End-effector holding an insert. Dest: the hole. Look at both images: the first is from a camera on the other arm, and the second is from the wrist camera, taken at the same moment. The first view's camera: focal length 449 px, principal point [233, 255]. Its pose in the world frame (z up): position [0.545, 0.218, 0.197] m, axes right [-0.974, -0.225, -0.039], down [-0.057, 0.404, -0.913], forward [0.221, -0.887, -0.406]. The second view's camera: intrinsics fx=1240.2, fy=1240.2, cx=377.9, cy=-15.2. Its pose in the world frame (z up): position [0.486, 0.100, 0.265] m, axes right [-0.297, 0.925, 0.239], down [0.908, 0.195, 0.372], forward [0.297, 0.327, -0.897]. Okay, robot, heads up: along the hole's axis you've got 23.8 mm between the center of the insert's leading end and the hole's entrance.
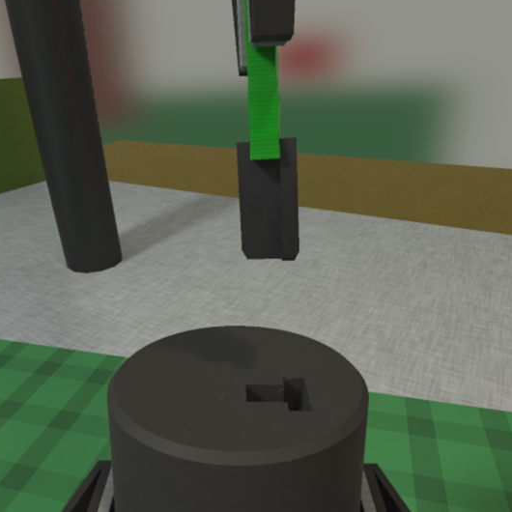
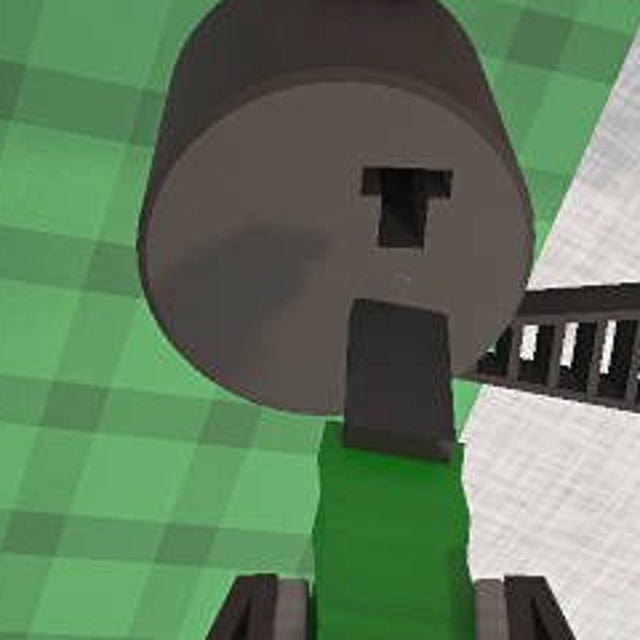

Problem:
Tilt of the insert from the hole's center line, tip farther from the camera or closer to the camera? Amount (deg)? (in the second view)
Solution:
closer, 2 degrees

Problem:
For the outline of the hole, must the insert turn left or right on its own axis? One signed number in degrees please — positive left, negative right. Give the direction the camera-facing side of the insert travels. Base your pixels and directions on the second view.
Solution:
+7

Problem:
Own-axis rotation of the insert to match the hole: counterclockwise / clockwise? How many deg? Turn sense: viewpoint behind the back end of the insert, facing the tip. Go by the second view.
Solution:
counterclockwise, 7 degrees

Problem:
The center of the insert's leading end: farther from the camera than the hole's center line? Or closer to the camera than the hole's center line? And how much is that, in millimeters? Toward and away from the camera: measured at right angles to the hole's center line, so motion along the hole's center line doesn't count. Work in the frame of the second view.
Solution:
farther, 1 mm

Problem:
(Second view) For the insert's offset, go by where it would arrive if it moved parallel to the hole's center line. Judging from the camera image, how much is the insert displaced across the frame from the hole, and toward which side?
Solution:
4 mm toward the left

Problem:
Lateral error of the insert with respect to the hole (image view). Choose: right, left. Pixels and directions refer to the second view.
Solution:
Left
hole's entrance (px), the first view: [276, 393]
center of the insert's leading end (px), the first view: [271, 257]
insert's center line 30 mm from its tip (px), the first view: [264, 71]
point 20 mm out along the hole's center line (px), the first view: [280, 284]
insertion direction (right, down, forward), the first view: [0.00, 0.97, 0.24]
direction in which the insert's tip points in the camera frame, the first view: [0.05, 0.98, 0.17]
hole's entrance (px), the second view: [404, 208]
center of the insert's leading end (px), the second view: [390, 335]
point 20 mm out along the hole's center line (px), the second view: [420, 304]
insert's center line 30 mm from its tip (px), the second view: [390, 577]
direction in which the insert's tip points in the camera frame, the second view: [0.01, -0.38, 0.93]
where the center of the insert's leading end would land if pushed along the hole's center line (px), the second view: [375, 216]
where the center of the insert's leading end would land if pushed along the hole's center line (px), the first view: [268, 383]
